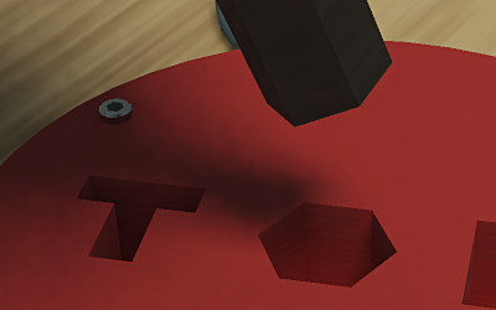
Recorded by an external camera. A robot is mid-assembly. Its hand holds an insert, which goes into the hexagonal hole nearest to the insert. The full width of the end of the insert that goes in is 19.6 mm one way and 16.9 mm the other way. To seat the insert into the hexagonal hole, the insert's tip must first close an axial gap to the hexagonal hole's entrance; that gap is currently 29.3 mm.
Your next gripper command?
Swing the insert's top 21.6° to the right, pivoting on its tip. Roll it 8.9° clockwise, as seen from its top. Then slide it straight in.
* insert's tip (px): (328, 83)
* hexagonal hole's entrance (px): (326, 243)
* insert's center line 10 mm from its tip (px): (303, 26)
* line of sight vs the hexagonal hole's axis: 50.7°
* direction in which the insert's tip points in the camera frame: [0.41, 0.66, 0.63]
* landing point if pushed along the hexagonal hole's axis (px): (327, 240)
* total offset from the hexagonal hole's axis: 0.9 mm
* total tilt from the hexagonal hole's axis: 21.6°
